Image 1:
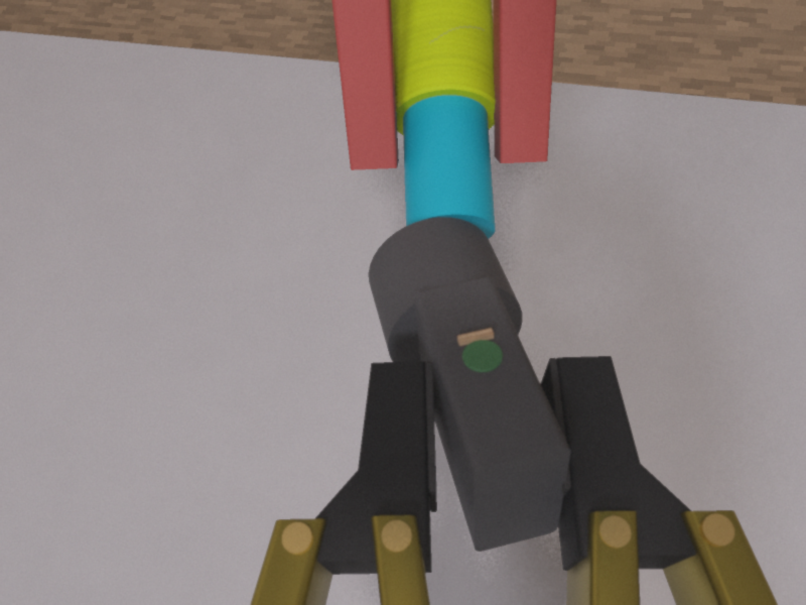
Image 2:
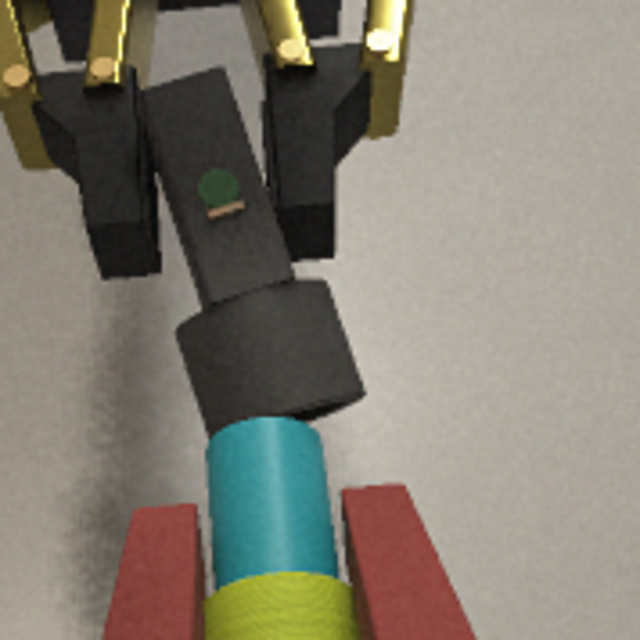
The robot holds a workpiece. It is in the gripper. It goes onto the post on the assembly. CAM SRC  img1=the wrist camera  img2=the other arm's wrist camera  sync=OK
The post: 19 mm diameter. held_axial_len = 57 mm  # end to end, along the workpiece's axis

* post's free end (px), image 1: [450, 232]
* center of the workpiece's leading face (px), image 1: [430, 266]
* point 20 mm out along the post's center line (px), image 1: [455, 323]
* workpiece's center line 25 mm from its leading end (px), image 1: [463, 353]
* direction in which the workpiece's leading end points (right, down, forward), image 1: [-0.22, -0.70, 0.68]
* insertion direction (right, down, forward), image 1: [-0.03, -0.96, 0.29]
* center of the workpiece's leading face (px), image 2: [289, 421]
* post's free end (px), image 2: [264, 449]
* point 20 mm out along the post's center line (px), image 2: [254, 350]
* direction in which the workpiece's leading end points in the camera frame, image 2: [0.31, 0.94, -0.15]
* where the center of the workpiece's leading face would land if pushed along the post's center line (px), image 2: [292, 455]
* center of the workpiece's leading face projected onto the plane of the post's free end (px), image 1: [429, 238]
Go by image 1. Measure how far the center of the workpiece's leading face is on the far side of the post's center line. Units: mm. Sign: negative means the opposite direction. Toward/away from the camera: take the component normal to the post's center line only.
2.5
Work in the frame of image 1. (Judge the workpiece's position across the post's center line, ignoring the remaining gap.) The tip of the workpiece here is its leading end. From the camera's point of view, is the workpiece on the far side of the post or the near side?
The far side
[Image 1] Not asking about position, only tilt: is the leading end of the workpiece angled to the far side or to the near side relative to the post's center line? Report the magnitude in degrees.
26 degrees to the far side
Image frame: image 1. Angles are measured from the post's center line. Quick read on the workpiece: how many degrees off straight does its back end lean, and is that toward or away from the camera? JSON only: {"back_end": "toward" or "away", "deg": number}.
{"back_end": "toward", "deg": 26}
